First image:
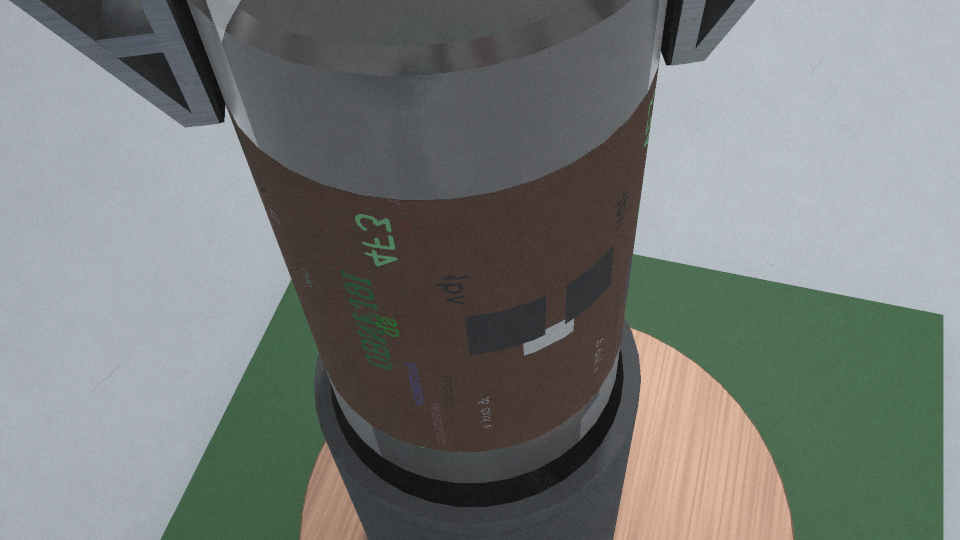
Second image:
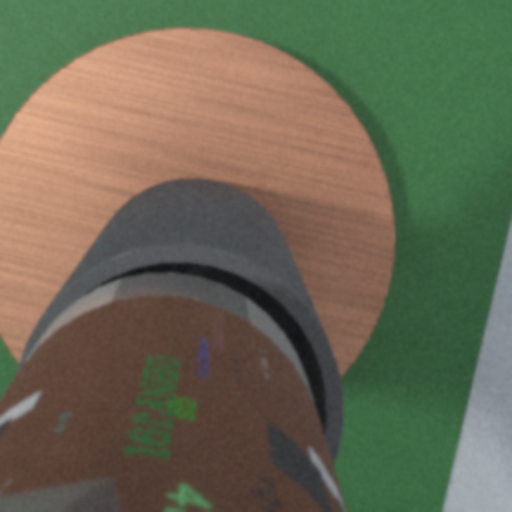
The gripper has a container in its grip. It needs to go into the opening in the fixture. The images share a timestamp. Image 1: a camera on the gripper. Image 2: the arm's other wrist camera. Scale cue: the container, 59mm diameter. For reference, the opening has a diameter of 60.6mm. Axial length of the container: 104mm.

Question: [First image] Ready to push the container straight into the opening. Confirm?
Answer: No. Shift the container 2.6 mm closer to the camera. Then push it straight in.
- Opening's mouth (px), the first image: (476, 366)
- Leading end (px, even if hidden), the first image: (474, 353)
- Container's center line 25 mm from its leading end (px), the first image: (466, 283)
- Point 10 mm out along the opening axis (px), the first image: (473, 341)
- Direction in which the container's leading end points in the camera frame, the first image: [0.05, 0.59, 0.81]
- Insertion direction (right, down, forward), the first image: [0.05, 0.59, 0.81]
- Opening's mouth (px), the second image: (177, 411)
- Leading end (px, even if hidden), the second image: (164, 416)
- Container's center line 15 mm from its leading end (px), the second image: (158, 459)
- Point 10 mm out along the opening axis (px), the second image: (175, 437)
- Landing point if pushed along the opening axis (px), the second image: (165, 413)
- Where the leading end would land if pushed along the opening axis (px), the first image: (474, 356)
